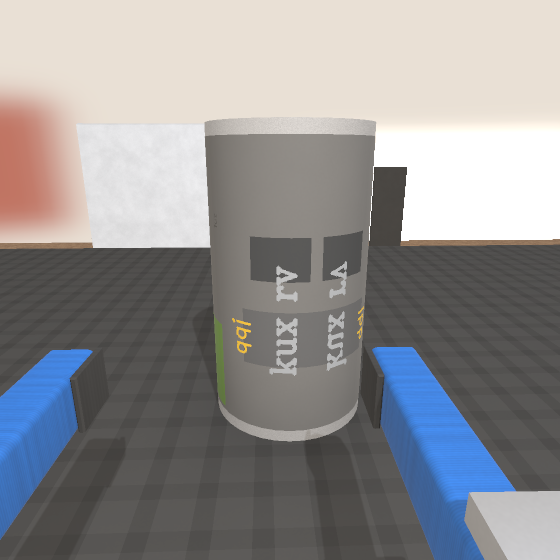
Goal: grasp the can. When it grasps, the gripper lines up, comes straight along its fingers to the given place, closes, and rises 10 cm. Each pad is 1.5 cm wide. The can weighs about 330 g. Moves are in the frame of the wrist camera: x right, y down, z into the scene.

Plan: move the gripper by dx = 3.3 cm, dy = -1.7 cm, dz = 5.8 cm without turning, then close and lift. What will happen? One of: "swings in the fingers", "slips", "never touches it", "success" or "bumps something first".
bumps something first

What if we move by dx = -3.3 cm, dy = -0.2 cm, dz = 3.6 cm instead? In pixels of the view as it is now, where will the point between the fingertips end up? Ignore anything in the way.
[154, 342]

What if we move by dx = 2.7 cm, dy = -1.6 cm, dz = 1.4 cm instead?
[326, 309]

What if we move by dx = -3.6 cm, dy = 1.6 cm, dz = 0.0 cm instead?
[103, 427]

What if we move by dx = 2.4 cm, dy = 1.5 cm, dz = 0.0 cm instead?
[321, 425]

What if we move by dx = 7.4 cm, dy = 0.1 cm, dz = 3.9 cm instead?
[447, 349]

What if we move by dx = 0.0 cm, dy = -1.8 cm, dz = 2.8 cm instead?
[243, 300]

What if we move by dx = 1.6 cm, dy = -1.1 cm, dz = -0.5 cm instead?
[292, 334]
